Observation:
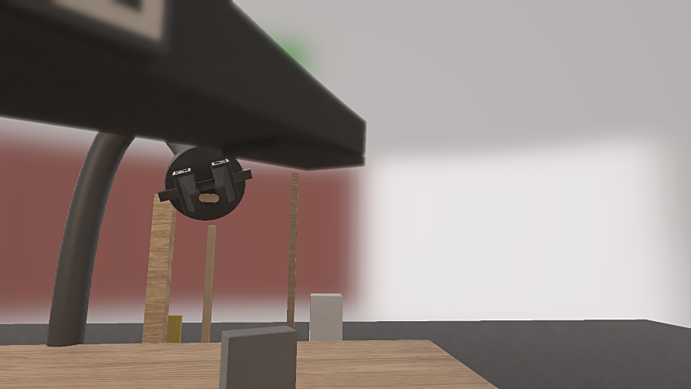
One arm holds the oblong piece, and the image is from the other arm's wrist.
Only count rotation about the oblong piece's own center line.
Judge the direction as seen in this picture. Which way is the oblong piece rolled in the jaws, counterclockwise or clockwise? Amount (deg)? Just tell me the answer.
Clockwise, 18.9°

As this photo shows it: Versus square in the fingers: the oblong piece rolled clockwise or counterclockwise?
Clockwise

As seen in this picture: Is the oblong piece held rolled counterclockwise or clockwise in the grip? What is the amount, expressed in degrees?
Clockwise, 18.9°

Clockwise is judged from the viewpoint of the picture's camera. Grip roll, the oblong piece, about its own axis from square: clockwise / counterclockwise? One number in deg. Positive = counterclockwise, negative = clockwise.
-18.9
